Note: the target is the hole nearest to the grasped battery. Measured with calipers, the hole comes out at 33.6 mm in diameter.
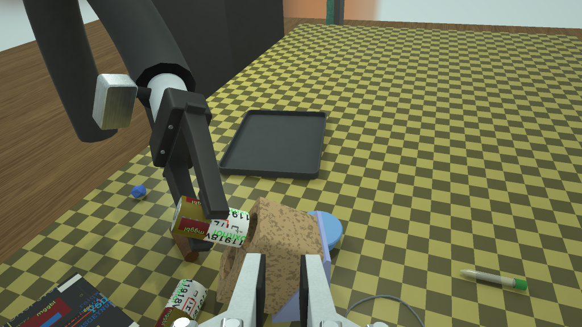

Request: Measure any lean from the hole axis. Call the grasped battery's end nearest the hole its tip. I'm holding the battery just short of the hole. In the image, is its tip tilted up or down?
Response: Up

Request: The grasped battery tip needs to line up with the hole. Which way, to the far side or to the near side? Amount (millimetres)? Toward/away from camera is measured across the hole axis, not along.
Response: Can't tell exactly from this view: somewhere between 3.0 mm to the near side and 11.0 mm to the far side. A closer look or another angle would help.

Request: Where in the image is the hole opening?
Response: (249, 230)

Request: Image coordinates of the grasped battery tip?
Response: (243, 229)

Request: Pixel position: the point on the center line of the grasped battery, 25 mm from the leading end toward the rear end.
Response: (216, 223)

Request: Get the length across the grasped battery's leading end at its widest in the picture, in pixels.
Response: 36

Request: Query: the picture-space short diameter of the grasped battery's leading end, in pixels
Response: 10

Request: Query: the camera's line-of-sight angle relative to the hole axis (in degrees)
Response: 73

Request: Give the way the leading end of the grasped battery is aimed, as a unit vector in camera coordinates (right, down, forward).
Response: [0.89, 0.28, 0.34]

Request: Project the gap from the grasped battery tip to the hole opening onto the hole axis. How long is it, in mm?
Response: 6.7 mm

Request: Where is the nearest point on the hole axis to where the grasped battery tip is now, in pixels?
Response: (242, 228)

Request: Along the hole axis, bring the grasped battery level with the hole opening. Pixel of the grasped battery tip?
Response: (249, 231)
